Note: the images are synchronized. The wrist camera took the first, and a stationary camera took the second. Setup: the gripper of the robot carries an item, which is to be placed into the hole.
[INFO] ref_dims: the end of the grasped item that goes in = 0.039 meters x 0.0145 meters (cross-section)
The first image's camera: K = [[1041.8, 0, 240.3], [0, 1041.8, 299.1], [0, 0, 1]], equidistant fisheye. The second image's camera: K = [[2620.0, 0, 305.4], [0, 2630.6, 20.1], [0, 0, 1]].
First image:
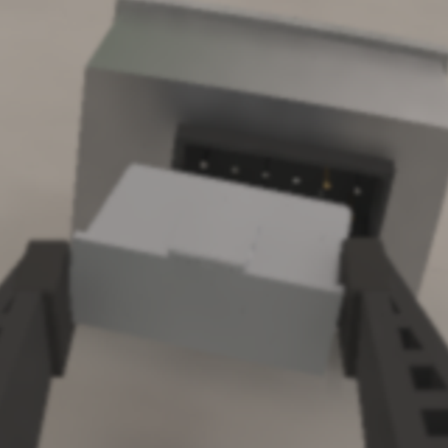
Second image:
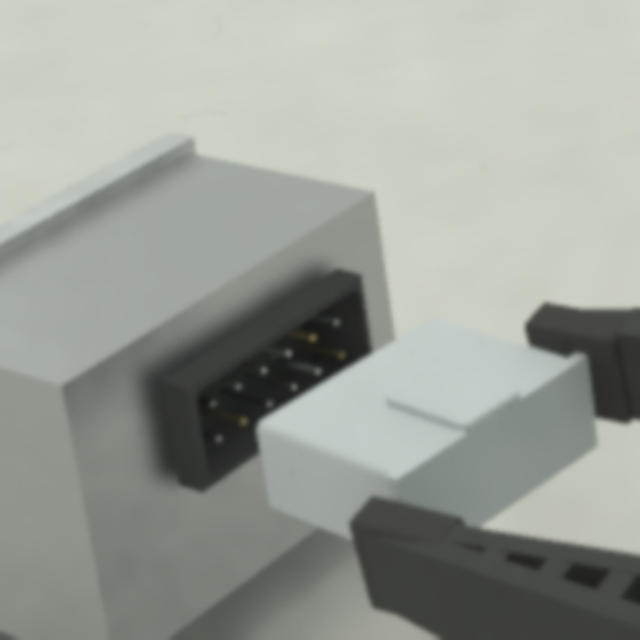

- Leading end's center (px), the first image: [233, 221]
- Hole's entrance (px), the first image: [278, 194]
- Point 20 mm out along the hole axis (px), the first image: [272, 244]
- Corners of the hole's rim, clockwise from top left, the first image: [181, 142], [386, 177], [370, 246], [172, 212]
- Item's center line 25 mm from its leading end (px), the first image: [205, 293]
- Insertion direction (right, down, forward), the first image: [0.08, -0.52, 0.85]
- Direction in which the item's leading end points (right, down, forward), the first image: [0.17, -0.50, 0.85]
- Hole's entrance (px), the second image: [286, 381]
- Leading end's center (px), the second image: [355, 409]
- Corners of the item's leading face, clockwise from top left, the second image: [254, 423], [437, 313], [449, 397], [269, 510]
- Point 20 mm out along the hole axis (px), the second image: [384, 408]
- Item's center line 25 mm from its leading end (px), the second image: [478, 454]
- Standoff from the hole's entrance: 21.0 mm
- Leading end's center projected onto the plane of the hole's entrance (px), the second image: [251, 380]
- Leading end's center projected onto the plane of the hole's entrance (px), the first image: [242, 171]
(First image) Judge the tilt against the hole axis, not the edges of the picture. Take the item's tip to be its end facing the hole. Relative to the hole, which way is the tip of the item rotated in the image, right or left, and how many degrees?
Right, 5.3 degrees
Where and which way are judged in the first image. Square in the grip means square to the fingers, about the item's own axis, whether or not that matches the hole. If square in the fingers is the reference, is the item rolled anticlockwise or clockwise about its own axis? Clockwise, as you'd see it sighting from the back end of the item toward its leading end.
Clockwise
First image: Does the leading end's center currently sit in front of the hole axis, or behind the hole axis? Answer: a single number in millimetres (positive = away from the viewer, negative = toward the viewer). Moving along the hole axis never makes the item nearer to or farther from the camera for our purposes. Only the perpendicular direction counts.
-3.9
